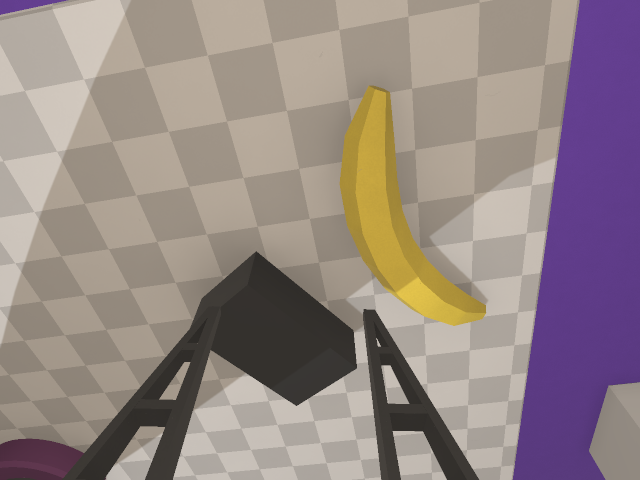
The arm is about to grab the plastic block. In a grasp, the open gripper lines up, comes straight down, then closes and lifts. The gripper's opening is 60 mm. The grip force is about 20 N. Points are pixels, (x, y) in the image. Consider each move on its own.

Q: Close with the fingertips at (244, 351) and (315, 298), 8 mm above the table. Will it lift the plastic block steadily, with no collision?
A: Yes.

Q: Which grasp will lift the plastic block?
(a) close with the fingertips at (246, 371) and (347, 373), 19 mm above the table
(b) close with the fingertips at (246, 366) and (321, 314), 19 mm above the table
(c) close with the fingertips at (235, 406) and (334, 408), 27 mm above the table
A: (b)

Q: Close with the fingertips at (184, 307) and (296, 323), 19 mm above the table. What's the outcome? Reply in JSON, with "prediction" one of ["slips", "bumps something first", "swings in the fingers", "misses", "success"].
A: {"prediction": "bumps something first"}
